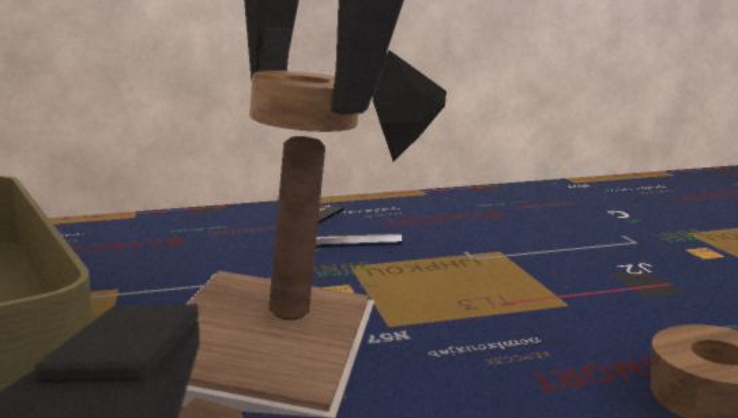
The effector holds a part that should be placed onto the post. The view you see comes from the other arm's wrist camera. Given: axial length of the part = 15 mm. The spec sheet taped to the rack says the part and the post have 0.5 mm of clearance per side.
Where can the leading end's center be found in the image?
[303, 120]
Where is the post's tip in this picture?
[305, 139]
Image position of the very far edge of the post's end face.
[305, 136]
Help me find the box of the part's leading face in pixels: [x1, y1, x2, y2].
[249, 109, 357, 132]
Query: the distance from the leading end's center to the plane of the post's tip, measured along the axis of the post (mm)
8.0
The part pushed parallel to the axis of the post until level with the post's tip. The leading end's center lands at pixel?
[301, 142]
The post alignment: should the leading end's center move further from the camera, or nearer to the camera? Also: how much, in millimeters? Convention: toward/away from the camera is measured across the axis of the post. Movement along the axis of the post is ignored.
Unclear from this view: probably between 2.0 mm nearer and 8.0 mm further. A closer look or another angle would help.
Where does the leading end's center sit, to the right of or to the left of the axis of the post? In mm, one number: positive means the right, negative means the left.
-1.2
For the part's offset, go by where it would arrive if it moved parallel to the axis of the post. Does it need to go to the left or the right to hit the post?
right
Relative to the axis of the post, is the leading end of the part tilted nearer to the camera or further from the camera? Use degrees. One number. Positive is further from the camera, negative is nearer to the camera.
0
